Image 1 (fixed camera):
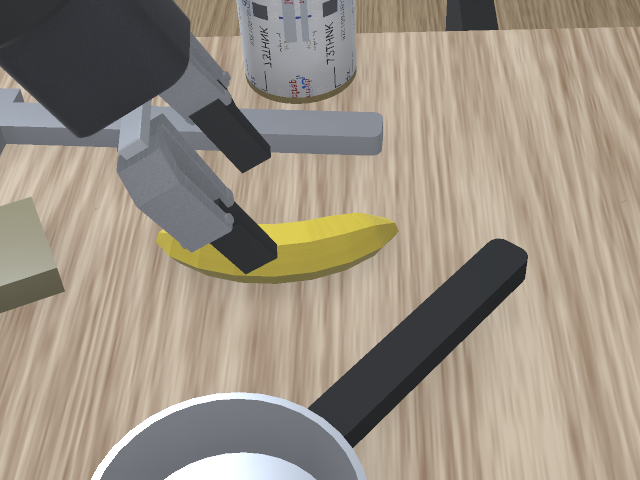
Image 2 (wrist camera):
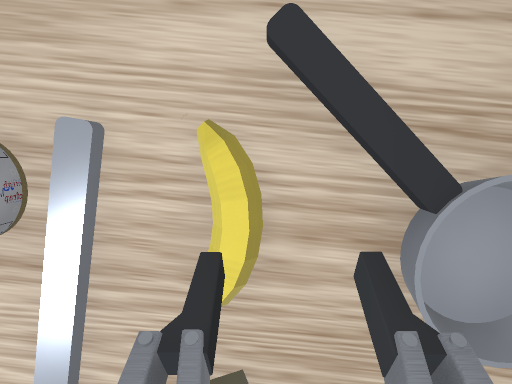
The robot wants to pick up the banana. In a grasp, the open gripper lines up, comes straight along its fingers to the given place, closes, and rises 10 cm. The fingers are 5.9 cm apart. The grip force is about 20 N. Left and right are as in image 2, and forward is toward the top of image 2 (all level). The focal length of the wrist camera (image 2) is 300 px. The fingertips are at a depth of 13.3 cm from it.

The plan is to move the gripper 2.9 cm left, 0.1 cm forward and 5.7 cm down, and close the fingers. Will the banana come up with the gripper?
Yes
